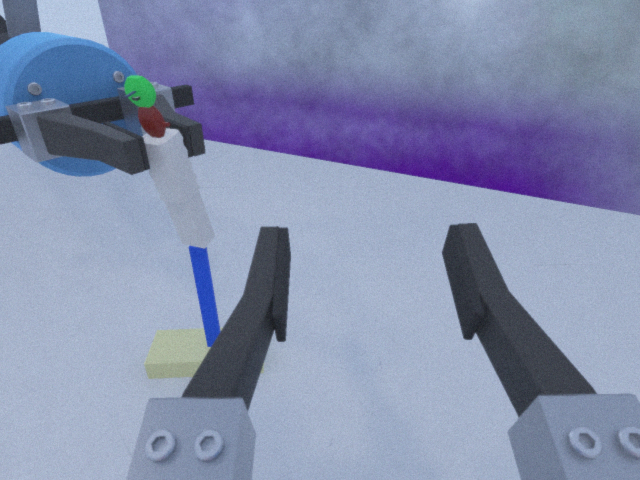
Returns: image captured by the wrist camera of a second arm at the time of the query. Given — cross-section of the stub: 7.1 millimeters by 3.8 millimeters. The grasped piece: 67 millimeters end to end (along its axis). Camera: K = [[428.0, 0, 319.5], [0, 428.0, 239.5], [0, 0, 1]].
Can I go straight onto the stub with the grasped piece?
No. Swing the grasped piece's top 9° right and 7° away from the camera, pivoting on its lower end. Twist it 26° counterclockwise, as seen from its top. Shift the grasped piece 1.0 mm left and 11.5 mm away from the camera. Then guide it straight on.
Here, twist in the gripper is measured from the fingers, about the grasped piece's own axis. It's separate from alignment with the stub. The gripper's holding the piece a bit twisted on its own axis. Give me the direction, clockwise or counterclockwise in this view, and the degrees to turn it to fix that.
Clockwise, 21°
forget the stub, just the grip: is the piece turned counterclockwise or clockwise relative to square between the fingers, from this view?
counterclockwise
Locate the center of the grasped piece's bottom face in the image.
(199, 240)
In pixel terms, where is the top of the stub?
(197, 245)
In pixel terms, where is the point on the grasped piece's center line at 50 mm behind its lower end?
(155, 128)
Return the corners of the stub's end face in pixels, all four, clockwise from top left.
(190, 243), (206, 242), (204, 247), (188, 247)
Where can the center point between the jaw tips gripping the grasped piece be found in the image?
(167, 148)
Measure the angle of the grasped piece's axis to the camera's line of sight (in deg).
53°
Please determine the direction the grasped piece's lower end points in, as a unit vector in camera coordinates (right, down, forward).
[0.11, 0.75, 0.65]
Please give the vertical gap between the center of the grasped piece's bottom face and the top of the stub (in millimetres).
9.1 mm
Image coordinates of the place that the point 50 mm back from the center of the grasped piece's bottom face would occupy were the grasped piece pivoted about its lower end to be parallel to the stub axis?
(177, 118)
